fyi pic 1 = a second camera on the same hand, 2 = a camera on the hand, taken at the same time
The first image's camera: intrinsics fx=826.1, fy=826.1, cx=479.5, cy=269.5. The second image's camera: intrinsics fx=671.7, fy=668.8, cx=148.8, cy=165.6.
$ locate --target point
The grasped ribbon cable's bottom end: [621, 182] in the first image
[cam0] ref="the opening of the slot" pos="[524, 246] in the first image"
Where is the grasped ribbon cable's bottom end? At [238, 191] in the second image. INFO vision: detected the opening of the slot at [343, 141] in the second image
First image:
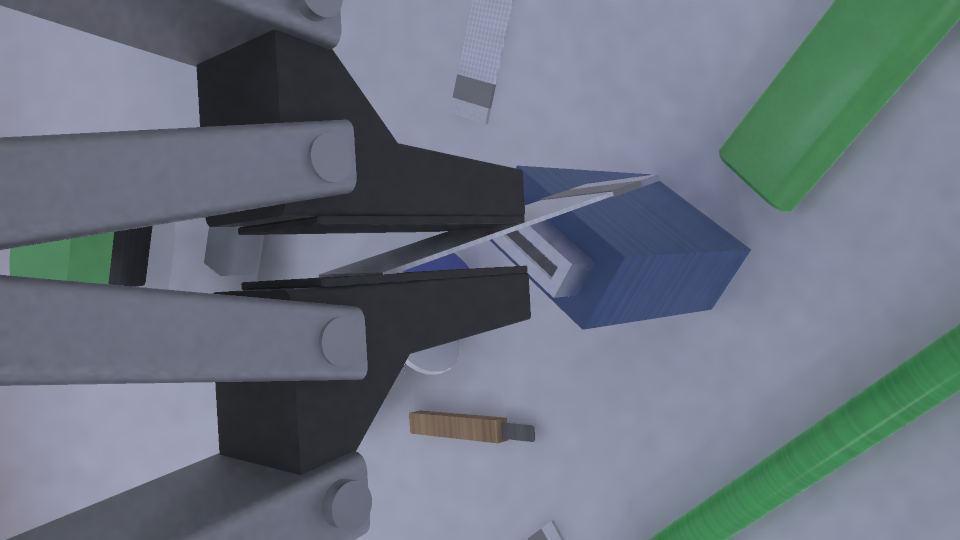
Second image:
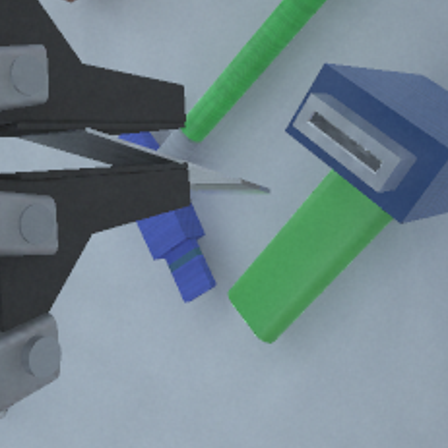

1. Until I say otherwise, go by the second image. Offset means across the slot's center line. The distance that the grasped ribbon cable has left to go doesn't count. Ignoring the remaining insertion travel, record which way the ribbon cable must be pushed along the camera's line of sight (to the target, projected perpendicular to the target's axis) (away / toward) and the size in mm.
Toward, 21.3 mm
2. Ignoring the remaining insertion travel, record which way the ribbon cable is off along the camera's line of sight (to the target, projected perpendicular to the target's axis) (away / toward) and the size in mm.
Away, 21.3 mm
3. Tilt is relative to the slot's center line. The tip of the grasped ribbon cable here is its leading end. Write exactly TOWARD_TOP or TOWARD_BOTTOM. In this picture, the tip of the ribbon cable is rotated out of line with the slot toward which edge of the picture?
TOWARD_BOTTOM
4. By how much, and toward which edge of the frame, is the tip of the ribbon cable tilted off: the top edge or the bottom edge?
13° toward the bottom edge
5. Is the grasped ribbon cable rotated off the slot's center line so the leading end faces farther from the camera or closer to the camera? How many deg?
Farther, 6 degrees
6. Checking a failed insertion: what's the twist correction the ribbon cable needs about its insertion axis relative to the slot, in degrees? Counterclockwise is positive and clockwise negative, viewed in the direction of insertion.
-38°
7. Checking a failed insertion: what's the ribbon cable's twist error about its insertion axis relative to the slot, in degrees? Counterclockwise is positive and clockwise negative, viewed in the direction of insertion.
38°
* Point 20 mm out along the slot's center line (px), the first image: [434, 249]
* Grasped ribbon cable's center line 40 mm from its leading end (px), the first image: [402, 257]
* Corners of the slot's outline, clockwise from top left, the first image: [500, 216], [555, 267], [550, 277], [495, 225]
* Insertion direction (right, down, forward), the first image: [0.71, -0.05, 0.71]
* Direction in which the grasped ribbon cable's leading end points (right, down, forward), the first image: [0.74, -0.28, 0.62]
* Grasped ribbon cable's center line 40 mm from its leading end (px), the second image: [88, 144]
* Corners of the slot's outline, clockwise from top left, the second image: [314, 112], [381, 162], [374, 172], [308, 121]
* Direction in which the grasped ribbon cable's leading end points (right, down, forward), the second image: [0.63, 0.20, 0.75]
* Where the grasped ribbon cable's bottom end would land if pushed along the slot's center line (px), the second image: [243, 190]
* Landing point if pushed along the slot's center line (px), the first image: [628, 182]
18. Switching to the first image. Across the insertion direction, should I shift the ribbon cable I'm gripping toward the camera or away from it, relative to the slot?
I should shift it away from the camera.
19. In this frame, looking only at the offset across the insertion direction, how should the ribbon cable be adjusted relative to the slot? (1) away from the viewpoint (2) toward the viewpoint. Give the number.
1
